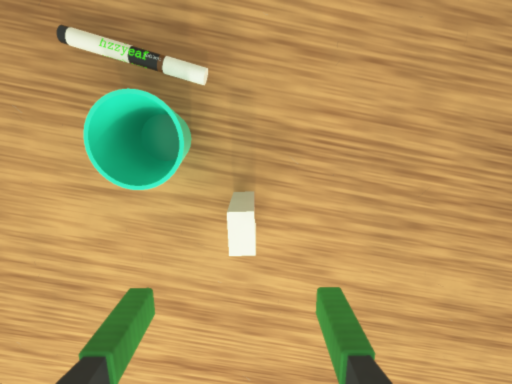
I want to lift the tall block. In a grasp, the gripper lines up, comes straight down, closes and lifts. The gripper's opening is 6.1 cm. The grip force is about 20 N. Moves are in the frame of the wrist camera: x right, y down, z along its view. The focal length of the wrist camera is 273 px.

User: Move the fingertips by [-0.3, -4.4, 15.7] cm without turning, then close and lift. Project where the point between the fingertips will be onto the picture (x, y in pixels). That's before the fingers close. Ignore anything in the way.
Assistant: [244, 188]

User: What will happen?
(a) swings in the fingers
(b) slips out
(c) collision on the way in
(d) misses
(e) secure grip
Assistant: d

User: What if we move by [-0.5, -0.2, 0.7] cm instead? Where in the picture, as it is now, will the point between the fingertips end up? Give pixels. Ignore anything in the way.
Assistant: [225, 288]

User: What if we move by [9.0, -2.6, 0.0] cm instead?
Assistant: [474, 231]
